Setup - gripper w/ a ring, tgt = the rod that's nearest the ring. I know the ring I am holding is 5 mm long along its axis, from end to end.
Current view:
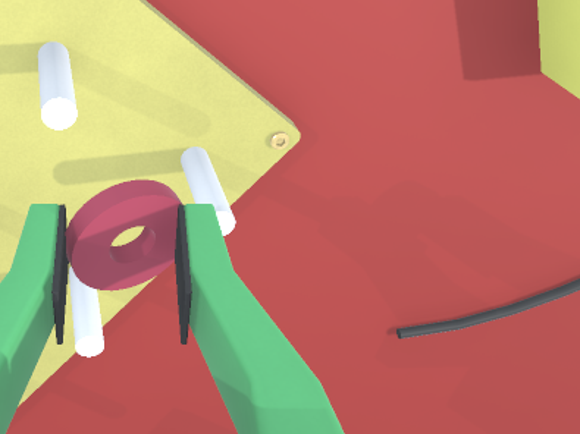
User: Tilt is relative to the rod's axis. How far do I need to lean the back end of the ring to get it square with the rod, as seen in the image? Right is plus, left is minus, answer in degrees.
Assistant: -14°

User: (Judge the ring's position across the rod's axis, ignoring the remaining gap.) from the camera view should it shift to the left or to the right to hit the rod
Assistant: to the left

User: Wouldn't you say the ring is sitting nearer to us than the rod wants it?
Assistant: No

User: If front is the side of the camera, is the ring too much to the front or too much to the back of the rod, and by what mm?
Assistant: Too much to the back, 9 mm.

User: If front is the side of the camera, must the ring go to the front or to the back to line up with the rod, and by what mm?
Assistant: To the front, 9 mm.

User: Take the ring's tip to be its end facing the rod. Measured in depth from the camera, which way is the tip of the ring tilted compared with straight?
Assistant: Toward the camera
